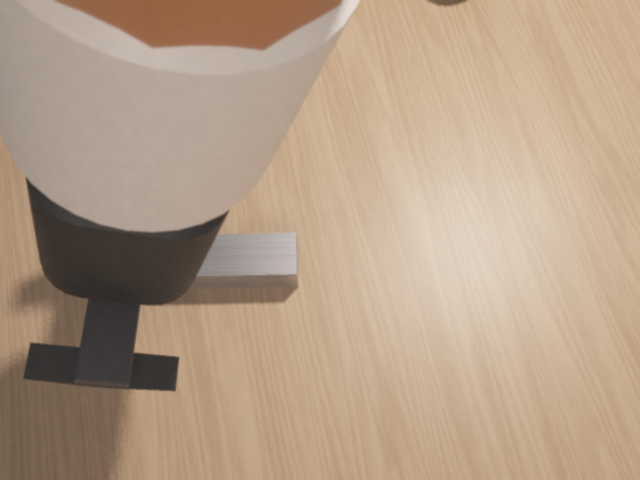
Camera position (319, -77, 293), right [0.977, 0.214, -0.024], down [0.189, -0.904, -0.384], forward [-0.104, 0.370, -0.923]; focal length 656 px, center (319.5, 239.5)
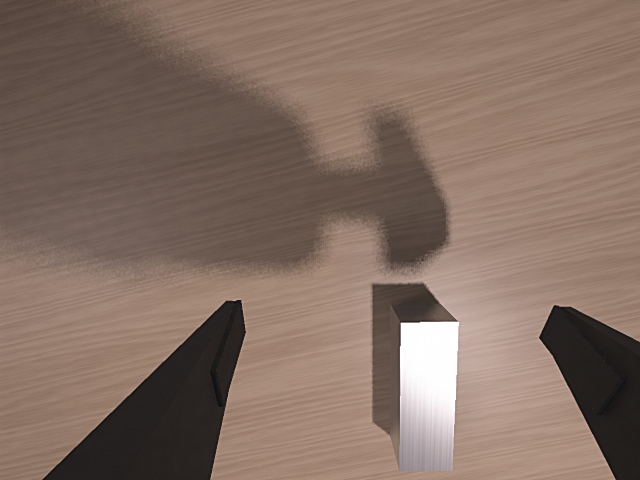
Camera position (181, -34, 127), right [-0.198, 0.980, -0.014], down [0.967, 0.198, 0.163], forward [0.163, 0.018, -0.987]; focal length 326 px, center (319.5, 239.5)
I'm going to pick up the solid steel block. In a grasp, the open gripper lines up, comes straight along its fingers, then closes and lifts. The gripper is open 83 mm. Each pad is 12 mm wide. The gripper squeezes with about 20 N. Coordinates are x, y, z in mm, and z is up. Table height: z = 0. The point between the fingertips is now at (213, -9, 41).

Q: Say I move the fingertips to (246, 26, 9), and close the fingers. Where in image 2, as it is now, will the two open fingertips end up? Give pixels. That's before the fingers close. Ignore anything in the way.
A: (335, 379) and (548, 383)

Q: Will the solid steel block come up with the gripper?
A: Yes.

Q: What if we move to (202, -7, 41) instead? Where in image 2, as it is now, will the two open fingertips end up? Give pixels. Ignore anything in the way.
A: (255, 278) and (563, 283)

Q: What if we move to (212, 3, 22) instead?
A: (292, 297) and (539, 301)
